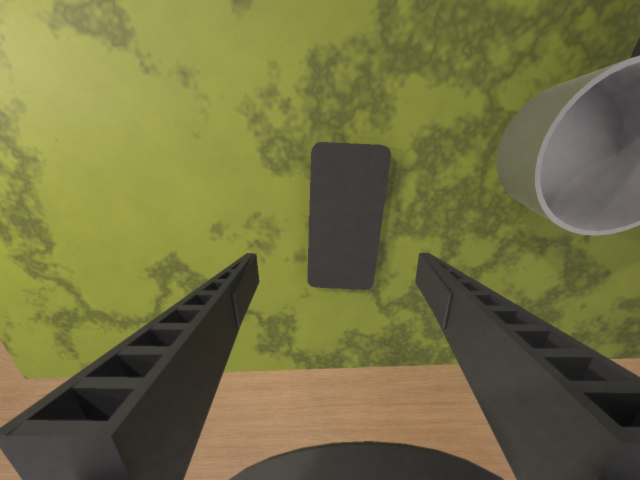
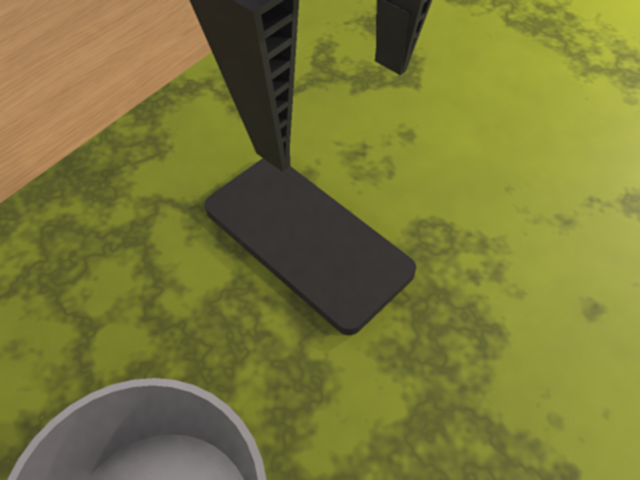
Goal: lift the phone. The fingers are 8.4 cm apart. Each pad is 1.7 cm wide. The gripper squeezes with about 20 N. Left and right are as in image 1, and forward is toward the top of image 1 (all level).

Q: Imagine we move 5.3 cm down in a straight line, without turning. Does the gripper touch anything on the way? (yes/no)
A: no
